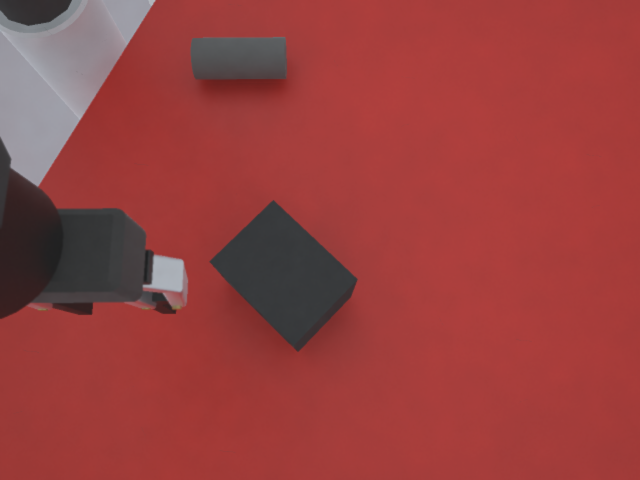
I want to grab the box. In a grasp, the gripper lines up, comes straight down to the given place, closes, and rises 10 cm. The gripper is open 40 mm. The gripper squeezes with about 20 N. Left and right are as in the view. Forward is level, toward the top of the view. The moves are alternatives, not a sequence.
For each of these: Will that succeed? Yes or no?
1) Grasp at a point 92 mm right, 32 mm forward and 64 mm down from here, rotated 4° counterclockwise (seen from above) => No
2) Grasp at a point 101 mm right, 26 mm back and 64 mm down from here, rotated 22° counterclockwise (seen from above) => No
